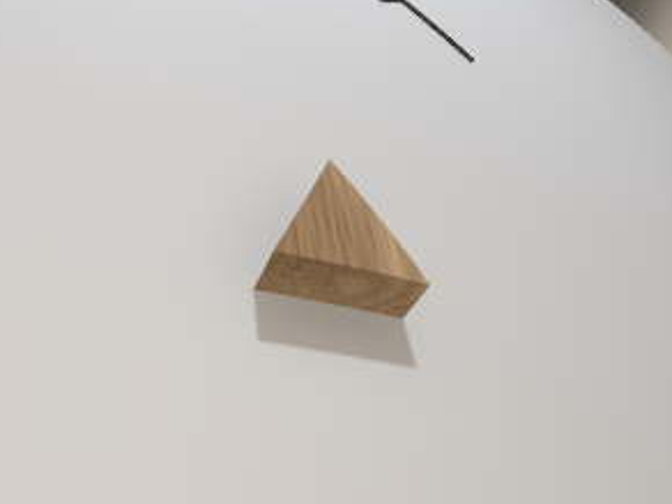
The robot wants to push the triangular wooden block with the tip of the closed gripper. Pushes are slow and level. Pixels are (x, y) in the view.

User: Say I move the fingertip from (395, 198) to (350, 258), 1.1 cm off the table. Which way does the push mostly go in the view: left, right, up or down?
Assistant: down

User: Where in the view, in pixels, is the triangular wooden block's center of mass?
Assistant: (336, 246)

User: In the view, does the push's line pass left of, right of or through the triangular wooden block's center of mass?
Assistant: Right of it

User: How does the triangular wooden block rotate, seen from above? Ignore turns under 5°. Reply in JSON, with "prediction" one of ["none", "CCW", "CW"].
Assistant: {"prediction": "CW"}
